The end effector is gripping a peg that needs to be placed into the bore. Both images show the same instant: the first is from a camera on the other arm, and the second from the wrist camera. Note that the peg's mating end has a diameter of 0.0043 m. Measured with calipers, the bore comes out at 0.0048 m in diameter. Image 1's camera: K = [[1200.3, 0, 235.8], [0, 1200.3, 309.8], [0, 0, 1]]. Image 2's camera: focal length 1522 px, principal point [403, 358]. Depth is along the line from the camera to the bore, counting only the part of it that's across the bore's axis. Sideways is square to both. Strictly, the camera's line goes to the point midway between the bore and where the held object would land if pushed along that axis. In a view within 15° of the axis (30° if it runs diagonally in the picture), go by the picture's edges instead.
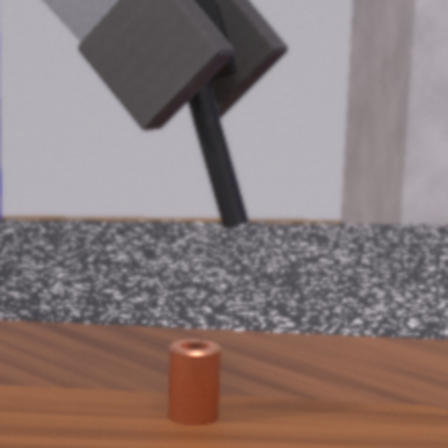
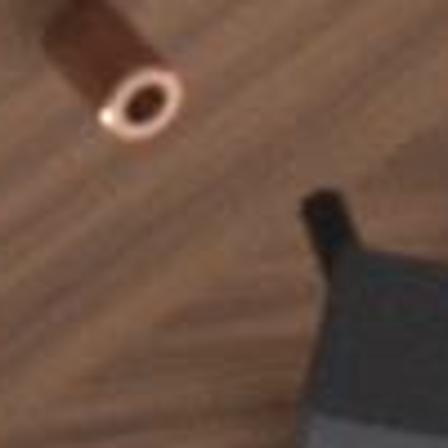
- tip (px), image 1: [236, 224]
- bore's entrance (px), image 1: [195, 345]
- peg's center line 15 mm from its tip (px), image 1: [210, 132]
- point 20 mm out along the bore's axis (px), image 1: [198, 224]
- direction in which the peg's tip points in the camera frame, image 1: [0.27, 0.96, 0.11]
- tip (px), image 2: [322, 206]
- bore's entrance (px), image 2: [145, 104]
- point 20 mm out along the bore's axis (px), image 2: [260, 234]
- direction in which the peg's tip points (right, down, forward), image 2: [-0.29, -0.75, 0.59]
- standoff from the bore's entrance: 20.5 mm
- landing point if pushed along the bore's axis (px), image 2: [202, 77]
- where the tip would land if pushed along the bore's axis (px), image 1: [232, 349]
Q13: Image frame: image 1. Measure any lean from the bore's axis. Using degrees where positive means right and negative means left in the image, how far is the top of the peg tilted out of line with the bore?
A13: -18°
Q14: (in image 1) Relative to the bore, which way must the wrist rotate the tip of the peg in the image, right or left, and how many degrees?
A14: Left, 18 degrees
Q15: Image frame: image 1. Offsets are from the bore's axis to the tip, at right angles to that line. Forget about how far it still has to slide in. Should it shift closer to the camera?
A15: No
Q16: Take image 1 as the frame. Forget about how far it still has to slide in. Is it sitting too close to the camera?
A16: Yes
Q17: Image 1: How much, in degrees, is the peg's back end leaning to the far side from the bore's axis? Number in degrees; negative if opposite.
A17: 8
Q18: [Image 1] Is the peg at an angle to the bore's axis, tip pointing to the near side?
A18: yes
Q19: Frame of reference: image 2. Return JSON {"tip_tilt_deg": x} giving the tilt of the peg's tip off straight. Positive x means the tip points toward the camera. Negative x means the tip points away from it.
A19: {"tip_tilt_deg": -10}
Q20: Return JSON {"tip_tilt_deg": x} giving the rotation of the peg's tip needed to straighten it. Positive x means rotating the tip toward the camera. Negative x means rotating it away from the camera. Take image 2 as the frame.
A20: {"tip_tilt_deg": 10}
